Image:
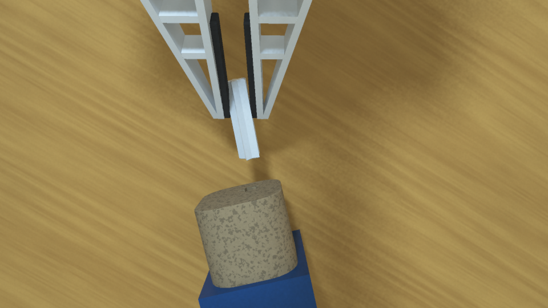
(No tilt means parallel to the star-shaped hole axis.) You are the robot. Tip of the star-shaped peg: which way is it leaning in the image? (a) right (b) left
b
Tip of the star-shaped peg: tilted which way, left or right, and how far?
2° to the left
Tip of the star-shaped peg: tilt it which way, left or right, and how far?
2° to the right
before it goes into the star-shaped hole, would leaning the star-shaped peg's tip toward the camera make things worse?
no
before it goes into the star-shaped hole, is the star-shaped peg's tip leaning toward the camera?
no
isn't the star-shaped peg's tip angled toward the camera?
no
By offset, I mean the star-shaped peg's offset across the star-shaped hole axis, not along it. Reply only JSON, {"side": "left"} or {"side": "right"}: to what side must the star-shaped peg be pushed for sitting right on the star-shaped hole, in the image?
{"side": "left"}
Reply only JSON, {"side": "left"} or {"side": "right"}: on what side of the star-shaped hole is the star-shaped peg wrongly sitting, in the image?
{"side": "right"}
